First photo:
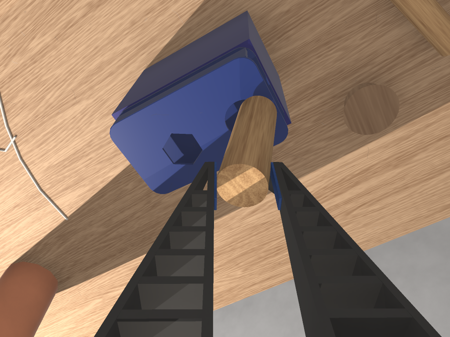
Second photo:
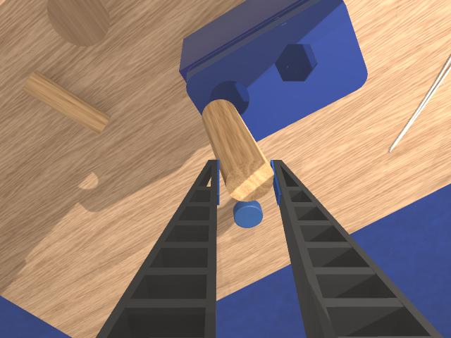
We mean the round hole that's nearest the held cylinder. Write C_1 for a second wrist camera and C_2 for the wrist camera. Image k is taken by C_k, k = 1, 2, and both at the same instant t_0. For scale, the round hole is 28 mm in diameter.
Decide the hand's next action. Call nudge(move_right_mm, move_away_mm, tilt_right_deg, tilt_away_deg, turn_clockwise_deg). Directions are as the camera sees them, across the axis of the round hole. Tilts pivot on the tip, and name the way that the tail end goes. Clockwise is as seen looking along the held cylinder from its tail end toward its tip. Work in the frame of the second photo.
nudge(8.7, -6.5, -7, -1, 0)
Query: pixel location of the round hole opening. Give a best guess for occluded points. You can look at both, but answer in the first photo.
(245, 119)
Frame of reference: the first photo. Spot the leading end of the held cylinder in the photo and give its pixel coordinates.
(257, 113)
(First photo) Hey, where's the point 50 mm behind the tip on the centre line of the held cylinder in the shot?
(249, 152)
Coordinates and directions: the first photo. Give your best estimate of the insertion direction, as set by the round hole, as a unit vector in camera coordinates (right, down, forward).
[0.04, -0.54, 0.84]
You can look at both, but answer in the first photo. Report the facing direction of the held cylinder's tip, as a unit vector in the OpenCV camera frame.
[0.17, -0.54, 0.83]
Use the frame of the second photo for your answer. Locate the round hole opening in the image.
(229, 100)
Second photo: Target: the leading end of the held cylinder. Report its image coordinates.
(219, 116)
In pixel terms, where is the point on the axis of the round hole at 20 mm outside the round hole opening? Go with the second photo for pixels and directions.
(232, 111)
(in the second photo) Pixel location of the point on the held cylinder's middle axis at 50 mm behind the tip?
(236, 150)
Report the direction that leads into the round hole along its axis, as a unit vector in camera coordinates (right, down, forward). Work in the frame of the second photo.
[-0.07, -0.53, 0.85]
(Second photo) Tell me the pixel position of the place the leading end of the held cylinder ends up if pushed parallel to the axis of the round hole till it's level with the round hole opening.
(218, 111)
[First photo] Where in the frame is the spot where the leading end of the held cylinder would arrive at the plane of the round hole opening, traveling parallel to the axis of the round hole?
(257, 108)
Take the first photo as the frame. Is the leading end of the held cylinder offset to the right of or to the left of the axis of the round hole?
Right
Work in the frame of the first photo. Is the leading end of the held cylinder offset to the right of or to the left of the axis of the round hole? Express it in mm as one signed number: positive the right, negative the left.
8
